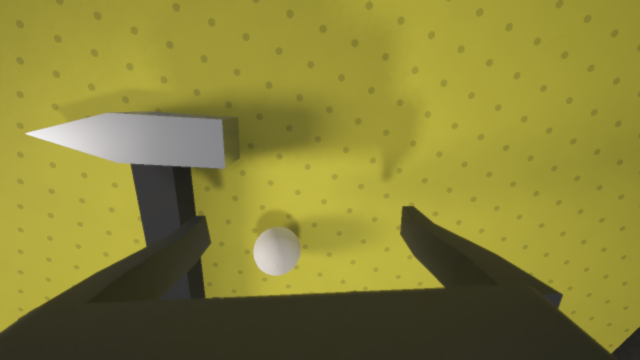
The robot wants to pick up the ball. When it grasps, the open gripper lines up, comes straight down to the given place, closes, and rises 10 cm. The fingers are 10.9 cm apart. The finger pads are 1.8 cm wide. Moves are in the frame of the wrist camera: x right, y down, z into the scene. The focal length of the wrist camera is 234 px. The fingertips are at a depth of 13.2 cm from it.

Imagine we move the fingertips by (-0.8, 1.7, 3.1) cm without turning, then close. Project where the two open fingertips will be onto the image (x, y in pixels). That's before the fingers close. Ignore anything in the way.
(217, 244) and (373, 236)

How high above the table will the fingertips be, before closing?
1.9 cm

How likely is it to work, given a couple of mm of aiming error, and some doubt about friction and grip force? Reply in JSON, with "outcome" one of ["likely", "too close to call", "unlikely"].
{"outcome": "likely"}
